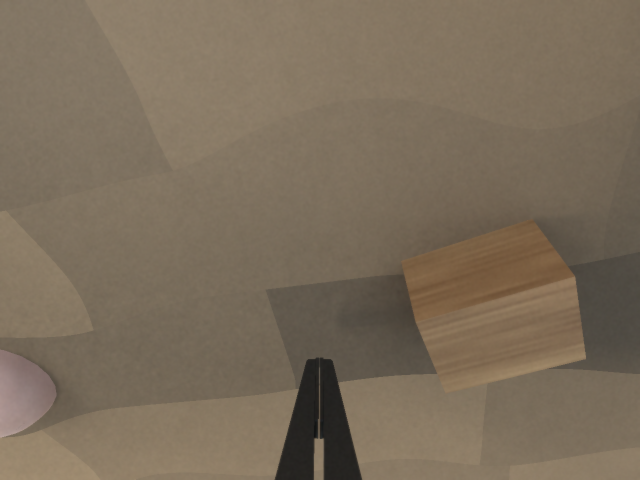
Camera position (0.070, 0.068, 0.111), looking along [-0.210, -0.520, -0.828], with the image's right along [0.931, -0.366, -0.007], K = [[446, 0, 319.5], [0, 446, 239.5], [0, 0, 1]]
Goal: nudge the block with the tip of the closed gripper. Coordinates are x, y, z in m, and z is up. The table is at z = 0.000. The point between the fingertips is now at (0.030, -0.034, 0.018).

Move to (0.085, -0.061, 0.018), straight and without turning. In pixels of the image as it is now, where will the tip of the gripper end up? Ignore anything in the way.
(516, 378)

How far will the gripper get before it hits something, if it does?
About 0.031 m

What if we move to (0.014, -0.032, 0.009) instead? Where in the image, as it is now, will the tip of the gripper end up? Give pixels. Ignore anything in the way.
(273, 352)

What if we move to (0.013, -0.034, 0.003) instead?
(273, 343)

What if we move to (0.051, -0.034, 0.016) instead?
(385, 343)
